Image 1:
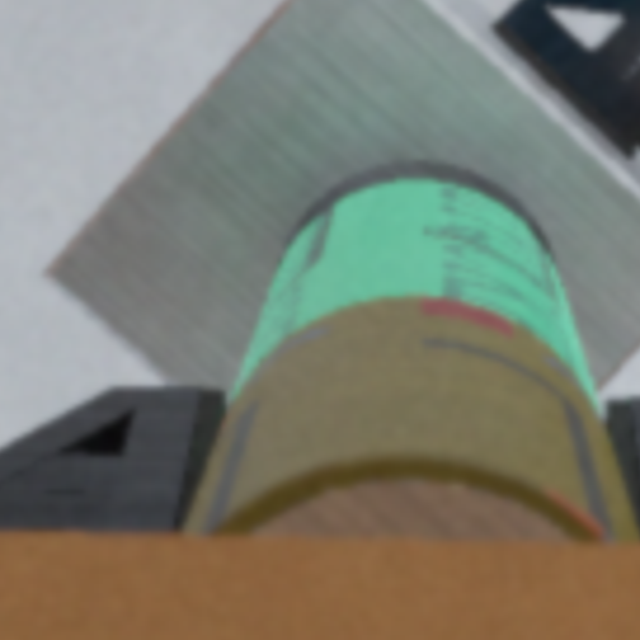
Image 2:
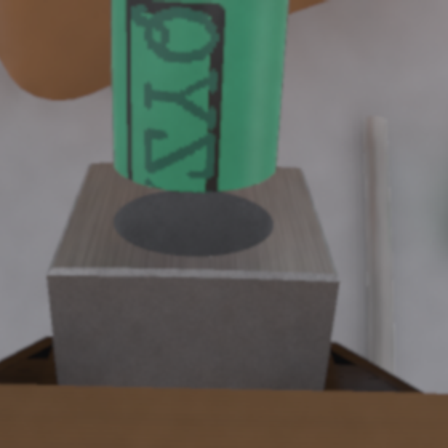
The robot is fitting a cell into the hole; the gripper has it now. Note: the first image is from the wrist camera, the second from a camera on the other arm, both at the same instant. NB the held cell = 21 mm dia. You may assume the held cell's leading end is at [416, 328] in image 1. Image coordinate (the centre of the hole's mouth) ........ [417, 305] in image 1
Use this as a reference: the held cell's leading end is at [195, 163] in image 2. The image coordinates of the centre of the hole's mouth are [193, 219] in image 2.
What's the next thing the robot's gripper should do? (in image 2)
It's lined up and straight, so slide it straight in.
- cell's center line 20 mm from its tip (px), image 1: [415, 398]
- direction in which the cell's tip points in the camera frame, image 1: [-0.03, -0.29, 0.96]
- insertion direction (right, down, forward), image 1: [-0.03, -0.29, 0.96]
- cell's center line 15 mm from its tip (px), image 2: [198, 50]
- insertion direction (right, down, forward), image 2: [-0.04, 0.79, 0.61]
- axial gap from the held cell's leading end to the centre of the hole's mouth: 8 mm
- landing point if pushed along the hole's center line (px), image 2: [193, 219]
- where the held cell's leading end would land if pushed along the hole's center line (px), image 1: [417, 305]
